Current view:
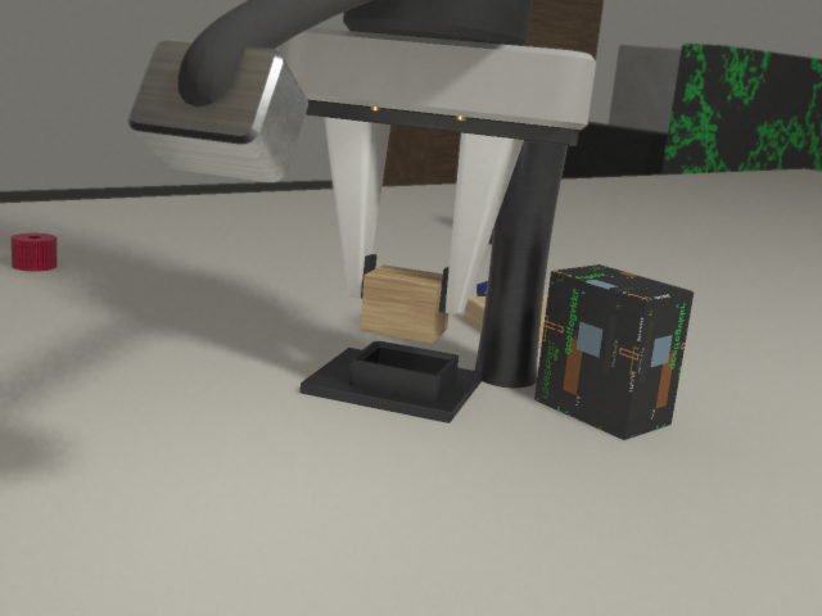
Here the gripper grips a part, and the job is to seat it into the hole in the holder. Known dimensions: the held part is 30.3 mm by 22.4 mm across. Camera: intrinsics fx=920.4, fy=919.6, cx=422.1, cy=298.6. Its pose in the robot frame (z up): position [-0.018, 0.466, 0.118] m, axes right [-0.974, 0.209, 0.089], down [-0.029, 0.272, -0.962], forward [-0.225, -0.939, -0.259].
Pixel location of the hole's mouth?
(406, 357)
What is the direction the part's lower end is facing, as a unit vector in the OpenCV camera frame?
[-0.09, 0.96, 0.25]
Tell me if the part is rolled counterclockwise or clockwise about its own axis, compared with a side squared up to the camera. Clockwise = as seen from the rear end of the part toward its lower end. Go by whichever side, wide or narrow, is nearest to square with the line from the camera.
Clockwise
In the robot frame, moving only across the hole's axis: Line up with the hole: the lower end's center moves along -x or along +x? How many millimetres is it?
-x, 3.0 mm
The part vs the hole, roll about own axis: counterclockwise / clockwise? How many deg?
0 deg
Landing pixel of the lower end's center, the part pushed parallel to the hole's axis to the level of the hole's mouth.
(401, 361)
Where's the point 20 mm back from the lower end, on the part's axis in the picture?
(408, 283)
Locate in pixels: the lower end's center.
(404, 330)
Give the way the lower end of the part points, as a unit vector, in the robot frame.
[0.00, 0.01, -1.00]
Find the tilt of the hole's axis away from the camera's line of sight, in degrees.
71 deg
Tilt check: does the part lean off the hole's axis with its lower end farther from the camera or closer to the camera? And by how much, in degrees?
Closer, 1 deg
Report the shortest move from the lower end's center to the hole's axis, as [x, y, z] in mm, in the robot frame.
[-3.0, -5.7, 0.0]
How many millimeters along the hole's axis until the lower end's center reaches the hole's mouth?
13.6 mm
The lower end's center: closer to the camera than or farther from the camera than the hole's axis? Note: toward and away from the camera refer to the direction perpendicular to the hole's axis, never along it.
Closer
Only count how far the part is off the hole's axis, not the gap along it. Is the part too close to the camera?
Yes.
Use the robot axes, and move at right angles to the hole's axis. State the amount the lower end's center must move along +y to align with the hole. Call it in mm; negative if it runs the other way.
-5.7
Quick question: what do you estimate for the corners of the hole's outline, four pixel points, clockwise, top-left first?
(360, 358), (380, 343), (450, 356), (434, 372)
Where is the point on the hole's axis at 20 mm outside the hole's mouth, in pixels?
(410, 311)
